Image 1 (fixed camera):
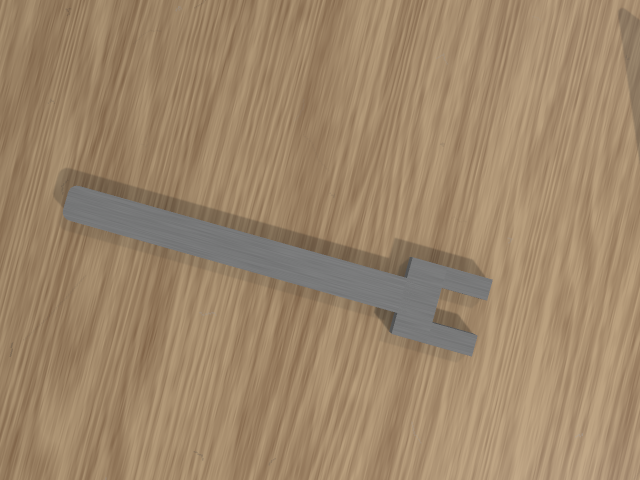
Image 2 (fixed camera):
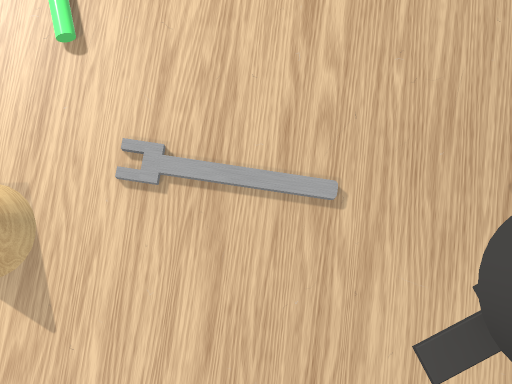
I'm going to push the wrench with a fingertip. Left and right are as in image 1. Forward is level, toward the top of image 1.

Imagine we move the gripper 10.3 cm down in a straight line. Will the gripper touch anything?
No.
